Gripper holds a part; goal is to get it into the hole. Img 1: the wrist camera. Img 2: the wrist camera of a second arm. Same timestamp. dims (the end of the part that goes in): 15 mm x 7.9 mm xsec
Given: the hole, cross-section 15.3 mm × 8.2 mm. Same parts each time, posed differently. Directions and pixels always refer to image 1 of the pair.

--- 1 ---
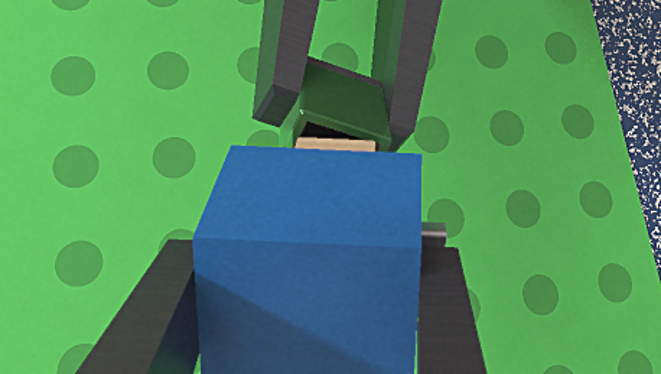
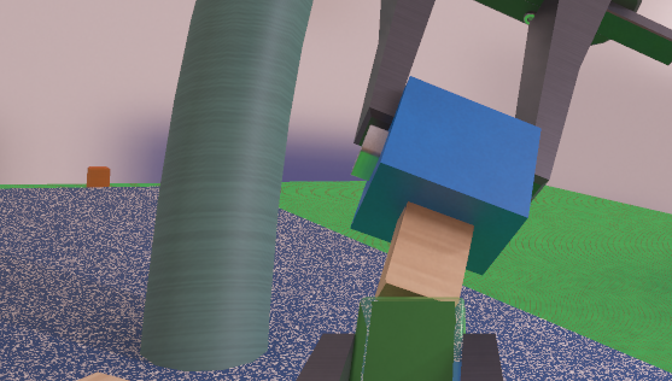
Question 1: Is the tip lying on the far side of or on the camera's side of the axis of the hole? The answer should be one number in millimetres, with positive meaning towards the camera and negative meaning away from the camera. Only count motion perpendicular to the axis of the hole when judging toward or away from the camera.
0.1
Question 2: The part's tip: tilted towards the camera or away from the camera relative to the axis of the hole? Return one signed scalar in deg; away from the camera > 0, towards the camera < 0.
4
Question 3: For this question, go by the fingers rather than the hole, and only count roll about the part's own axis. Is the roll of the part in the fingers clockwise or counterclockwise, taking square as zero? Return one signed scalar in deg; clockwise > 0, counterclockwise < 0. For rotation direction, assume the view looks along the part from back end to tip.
1

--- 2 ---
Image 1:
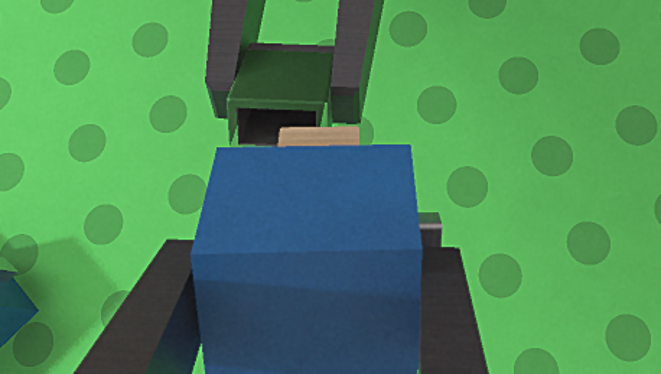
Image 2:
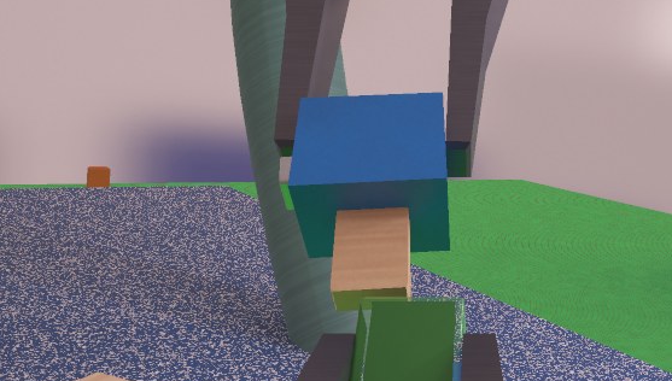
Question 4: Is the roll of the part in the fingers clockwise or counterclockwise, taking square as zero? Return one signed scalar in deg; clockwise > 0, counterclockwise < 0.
0

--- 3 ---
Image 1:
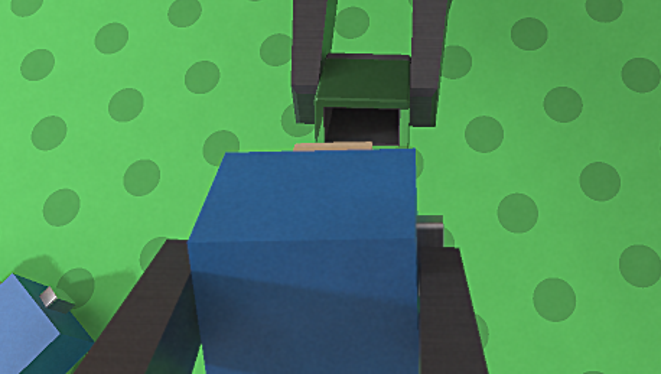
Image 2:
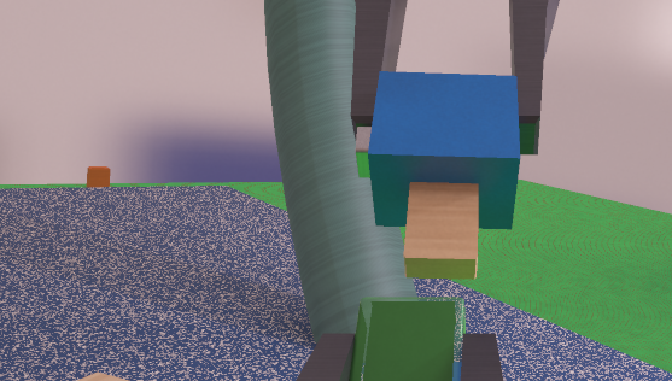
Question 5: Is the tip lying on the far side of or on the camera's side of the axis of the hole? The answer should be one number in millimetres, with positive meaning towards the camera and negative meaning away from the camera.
-2.2
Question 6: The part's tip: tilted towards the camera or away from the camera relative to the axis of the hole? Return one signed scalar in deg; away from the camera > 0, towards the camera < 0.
1
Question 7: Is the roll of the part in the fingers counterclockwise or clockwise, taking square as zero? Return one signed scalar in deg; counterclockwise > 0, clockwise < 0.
3

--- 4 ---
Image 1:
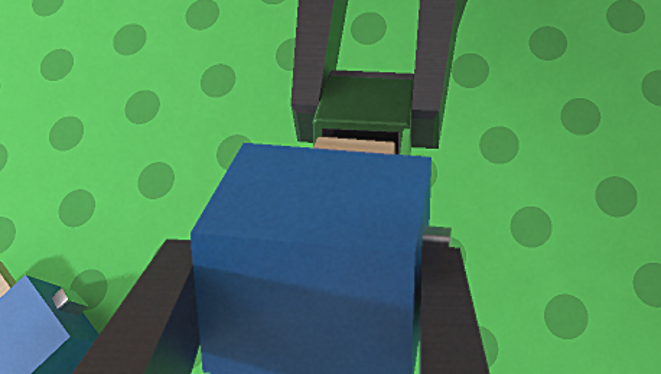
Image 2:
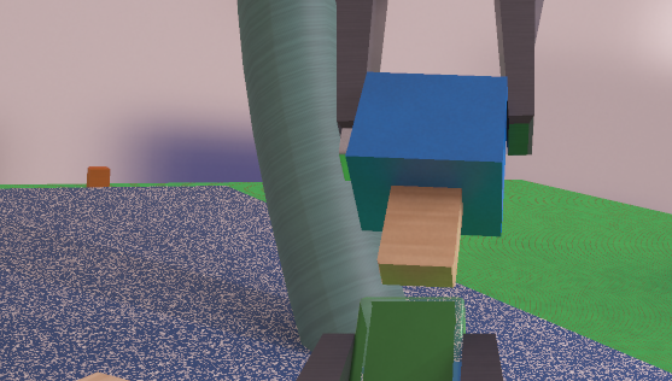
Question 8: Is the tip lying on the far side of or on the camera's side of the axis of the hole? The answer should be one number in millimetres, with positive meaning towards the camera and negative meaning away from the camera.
2.2
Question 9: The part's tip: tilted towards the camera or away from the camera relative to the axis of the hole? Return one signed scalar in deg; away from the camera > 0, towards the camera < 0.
-1
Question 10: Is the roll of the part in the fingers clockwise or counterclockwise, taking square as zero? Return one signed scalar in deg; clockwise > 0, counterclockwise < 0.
0

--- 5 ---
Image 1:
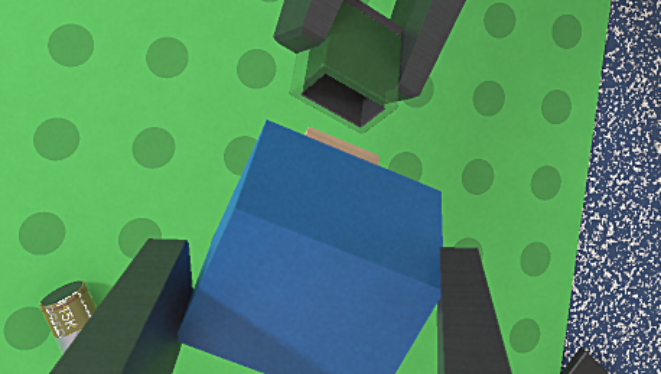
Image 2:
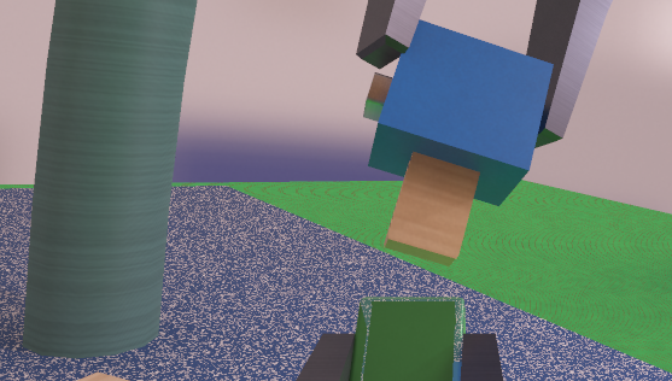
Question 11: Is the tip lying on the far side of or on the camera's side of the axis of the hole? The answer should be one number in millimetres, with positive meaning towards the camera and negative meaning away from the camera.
0.0
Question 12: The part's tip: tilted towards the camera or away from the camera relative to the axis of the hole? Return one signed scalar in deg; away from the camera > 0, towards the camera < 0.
22
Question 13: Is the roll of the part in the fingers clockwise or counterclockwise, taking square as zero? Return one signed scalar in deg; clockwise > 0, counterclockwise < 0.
24
